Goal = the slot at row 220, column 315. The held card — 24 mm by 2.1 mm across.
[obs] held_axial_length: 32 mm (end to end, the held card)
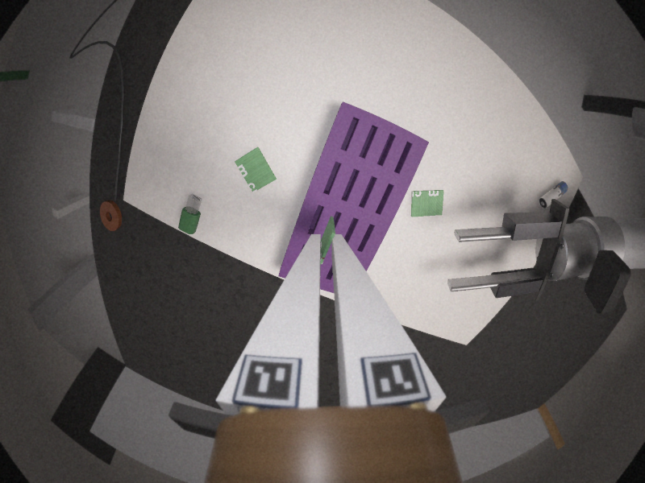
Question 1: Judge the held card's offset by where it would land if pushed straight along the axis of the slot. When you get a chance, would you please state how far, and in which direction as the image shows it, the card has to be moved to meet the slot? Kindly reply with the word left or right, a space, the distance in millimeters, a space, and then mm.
left 8.6 mm
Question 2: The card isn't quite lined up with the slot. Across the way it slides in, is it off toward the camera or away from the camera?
away
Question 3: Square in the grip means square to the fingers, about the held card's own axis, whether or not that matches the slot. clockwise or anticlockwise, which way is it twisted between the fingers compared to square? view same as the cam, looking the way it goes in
clockwise
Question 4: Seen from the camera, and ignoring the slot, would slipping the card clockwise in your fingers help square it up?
No
